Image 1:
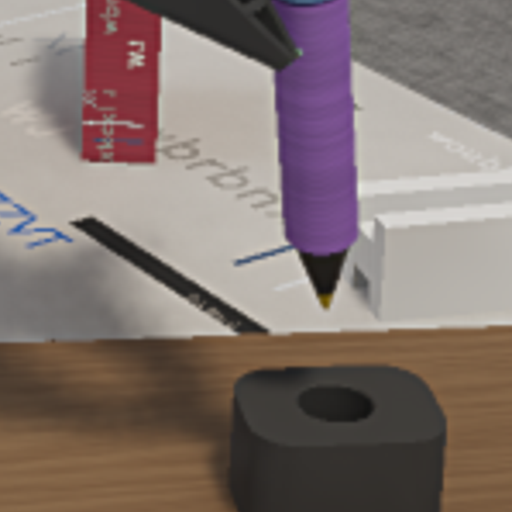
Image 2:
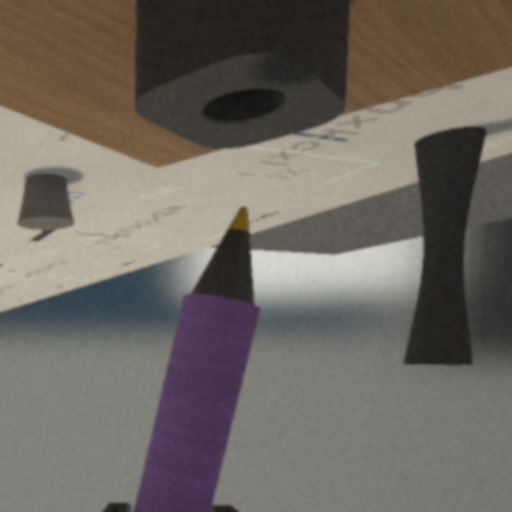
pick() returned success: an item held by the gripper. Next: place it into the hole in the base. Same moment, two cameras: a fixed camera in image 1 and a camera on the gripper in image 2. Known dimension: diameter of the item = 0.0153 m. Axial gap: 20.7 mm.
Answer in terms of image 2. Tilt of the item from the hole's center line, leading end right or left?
right
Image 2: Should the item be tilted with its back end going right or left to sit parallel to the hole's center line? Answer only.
right
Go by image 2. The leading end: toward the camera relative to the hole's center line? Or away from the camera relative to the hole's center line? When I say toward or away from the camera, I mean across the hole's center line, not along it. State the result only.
toward
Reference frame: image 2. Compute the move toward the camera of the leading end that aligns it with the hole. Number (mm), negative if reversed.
-3.2
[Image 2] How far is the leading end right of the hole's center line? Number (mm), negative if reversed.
0.7
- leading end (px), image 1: (325, 307)
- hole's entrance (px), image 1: (335, 402)
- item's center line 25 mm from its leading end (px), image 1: (320, 207)
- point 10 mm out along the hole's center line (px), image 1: (337, 358)
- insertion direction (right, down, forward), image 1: [-0.01, 0.96, 0.29]
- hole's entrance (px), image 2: (243, 107)
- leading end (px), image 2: (244, 207)
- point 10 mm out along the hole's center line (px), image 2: (241, 158)
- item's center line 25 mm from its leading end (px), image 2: (214, 330)
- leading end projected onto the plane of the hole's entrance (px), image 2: (246, 100)
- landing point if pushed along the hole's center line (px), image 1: (320, 397)
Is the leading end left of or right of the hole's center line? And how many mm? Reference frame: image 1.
3.1 mm left
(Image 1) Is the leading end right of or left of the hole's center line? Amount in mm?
3.1 mm left
